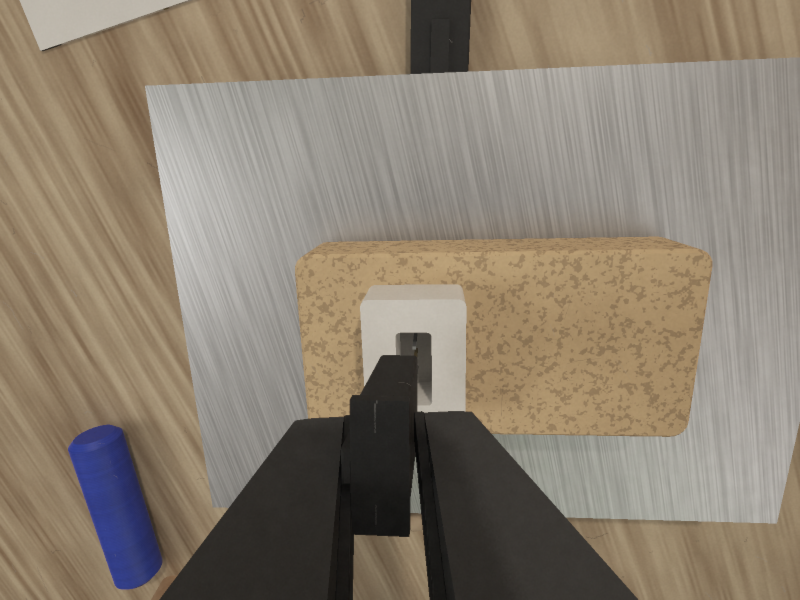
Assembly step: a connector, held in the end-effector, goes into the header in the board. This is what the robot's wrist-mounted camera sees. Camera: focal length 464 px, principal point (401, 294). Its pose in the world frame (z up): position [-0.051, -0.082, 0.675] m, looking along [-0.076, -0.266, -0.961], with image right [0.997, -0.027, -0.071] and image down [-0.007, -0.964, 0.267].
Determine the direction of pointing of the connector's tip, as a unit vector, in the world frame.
[0.00, -0.17, -0.99]
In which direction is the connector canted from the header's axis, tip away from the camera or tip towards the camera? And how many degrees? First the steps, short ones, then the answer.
Tip at (398, 397)
20 mm back along its center line: (386, 443)
If it were straight, that would be at (387, 466)
The difference has a component of 21.3 px towards the camera
At about 6.28 px/mm, that's 21.3 / 6.28 = 3.4 mm
Its tail end leans asin(3.4 / 20) = 10° that way, so its tip points away from the camera
So: Away, 10 degrees
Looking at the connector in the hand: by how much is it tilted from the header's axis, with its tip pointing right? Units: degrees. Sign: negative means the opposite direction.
2
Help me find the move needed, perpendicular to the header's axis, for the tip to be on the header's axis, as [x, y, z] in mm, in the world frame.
[2.2, 0.0, 0.0]
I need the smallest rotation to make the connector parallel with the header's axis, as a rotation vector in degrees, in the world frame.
[10, 0, 0]
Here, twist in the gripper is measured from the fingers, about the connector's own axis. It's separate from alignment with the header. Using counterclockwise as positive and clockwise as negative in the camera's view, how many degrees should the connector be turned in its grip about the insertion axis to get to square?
+2°
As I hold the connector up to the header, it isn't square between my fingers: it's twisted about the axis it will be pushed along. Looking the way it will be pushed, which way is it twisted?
Clockwise
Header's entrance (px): (414, 369)
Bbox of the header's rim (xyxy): [395, 332, 432, 405]
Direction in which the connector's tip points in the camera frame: [0.08, -0.10, 0.99]
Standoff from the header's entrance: 11.8 mm
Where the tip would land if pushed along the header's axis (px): (403, 369)
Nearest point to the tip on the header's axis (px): (411, 397)
